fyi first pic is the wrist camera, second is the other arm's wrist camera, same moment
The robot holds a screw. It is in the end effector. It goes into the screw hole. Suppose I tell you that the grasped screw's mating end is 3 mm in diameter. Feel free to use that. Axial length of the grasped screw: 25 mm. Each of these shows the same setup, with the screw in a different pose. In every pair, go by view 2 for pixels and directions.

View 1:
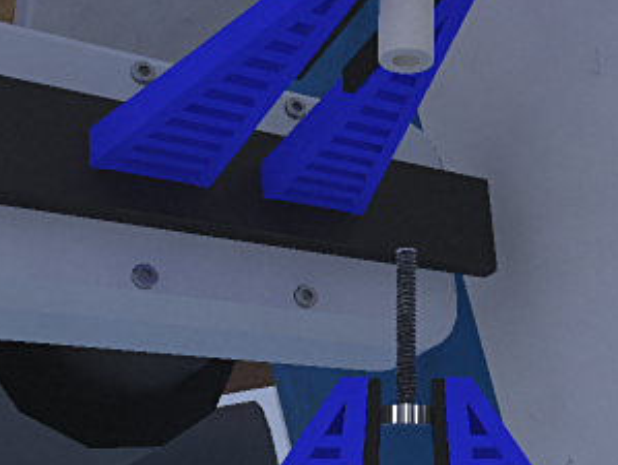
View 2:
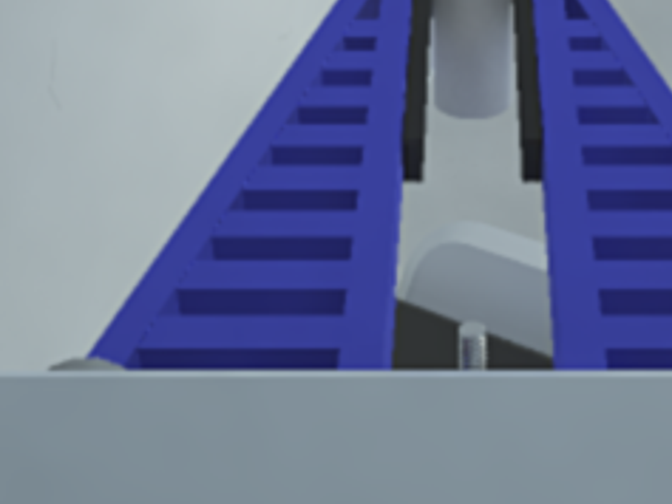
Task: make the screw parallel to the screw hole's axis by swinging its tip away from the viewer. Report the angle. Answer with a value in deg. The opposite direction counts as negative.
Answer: 0

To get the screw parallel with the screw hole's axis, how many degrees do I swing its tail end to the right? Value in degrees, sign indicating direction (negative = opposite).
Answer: 0

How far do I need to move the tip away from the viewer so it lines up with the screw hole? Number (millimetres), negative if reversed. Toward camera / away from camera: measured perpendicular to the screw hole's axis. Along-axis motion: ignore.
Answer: 0
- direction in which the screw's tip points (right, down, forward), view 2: [0.00, -0.94, -0.35]

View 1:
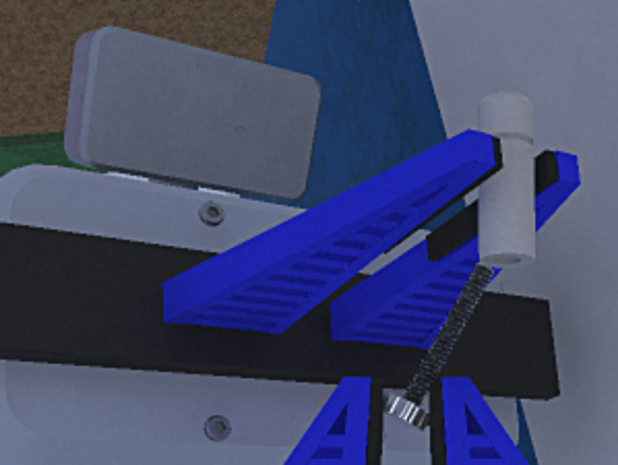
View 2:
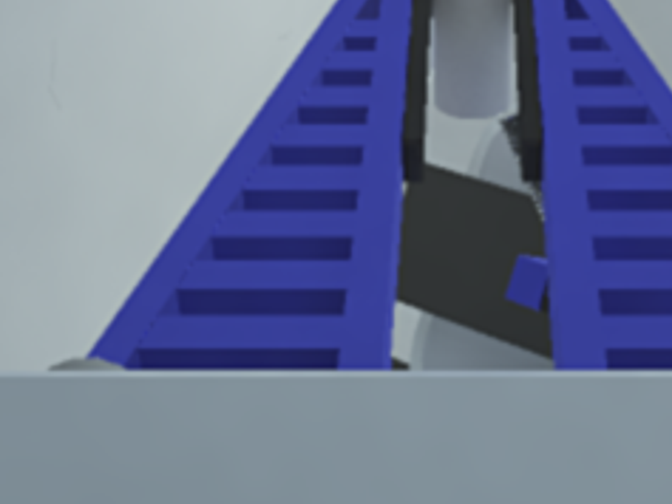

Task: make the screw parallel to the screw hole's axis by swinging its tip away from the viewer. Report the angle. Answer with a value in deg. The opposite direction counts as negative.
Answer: -15

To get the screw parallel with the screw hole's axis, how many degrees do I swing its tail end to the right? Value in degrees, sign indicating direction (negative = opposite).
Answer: -24
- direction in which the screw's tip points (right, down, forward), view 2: [-0.41, -0.91, -0.07]

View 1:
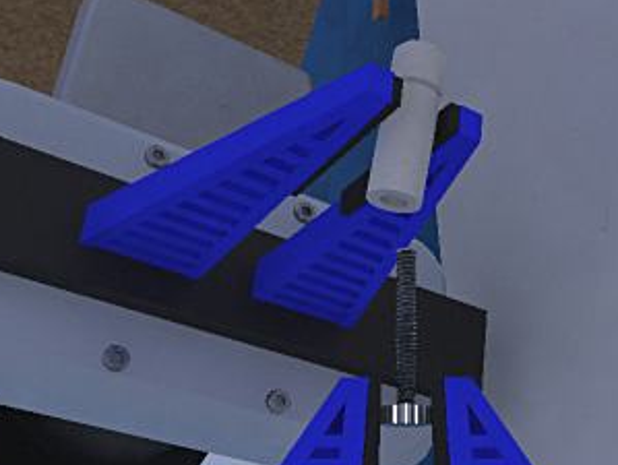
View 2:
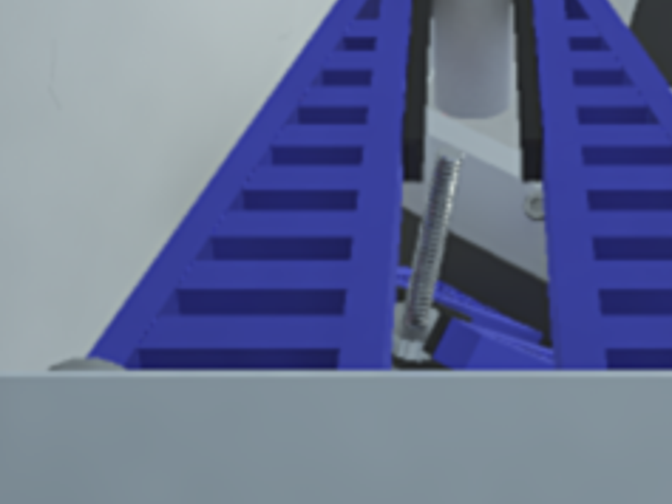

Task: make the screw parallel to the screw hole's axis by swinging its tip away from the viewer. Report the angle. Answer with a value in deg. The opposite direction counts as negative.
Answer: 1

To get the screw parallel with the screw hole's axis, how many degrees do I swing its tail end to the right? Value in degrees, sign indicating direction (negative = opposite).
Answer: 11

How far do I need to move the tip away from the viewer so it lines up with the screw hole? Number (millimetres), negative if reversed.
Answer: -2
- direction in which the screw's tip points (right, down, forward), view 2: [0.19, -0.92, -0.35]

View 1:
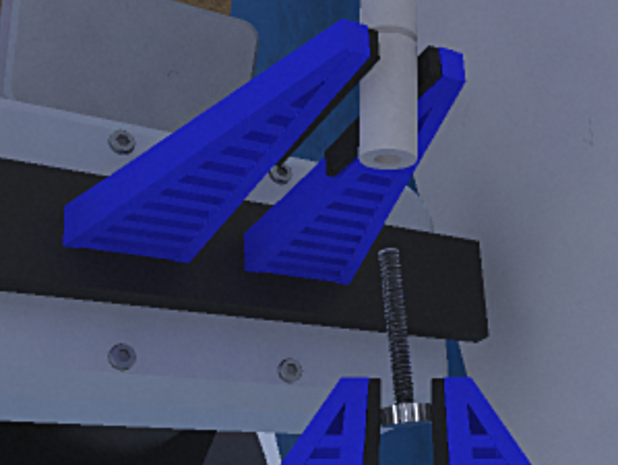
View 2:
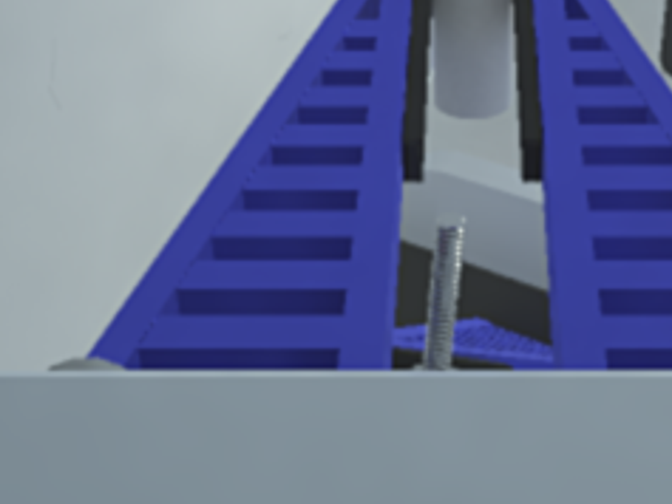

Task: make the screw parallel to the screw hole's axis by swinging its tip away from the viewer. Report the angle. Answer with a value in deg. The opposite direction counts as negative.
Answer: 4

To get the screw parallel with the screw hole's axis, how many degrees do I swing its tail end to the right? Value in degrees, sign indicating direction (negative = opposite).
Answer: 5

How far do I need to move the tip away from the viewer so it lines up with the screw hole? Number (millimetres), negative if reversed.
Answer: 4
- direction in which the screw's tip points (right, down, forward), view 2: [0.09, -0.91, -0.40]

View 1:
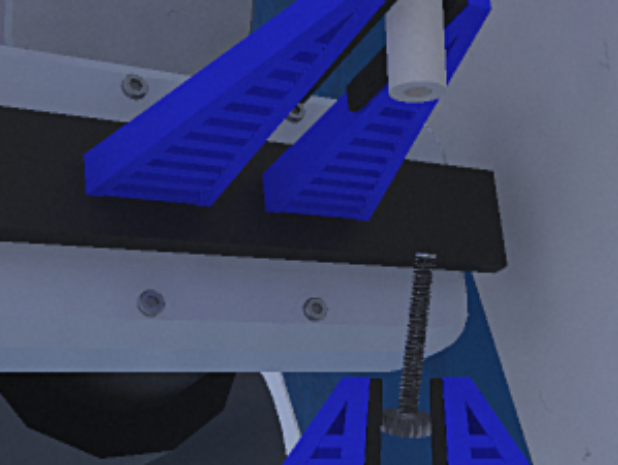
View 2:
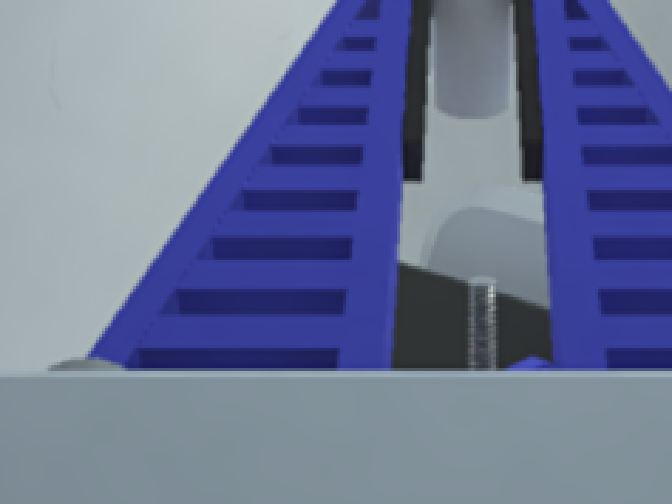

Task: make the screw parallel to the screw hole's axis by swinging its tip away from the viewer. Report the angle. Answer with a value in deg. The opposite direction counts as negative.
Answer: -17

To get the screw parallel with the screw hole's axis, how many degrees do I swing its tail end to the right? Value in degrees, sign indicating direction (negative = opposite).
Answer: 0

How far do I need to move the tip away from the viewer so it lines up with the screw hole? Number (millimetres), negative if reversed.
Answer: -2
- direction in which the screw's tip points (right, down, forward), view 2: [0.00, -1.00, -0.05]

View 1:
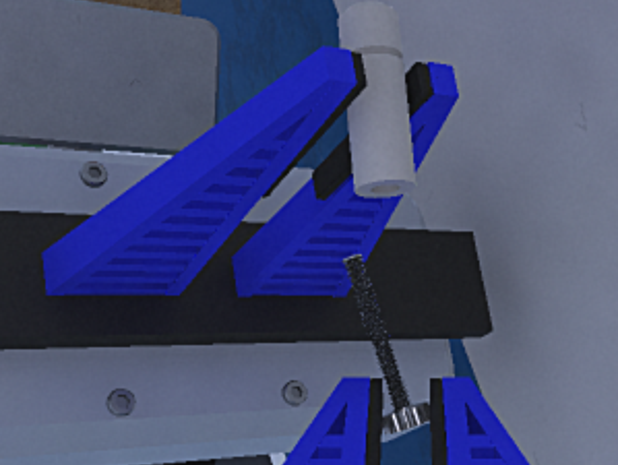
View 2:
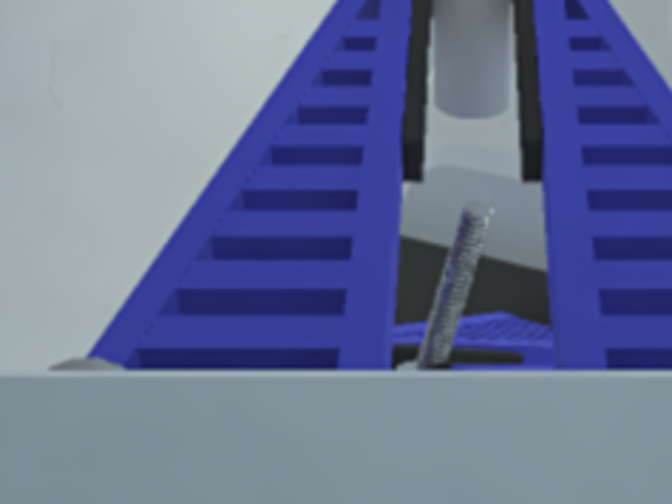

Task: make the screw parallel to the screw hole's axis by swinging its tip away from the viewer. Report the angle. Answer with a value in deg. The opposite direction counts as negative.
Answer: 1

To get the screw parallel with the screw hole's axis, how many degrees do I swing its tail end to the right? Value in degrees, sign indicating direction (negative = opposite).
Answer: 14

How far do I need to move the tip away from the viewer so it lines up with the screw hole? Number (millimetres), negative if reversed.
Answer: 10
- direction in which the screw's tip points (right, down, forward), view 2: [0.25, -0.90, -0.36]
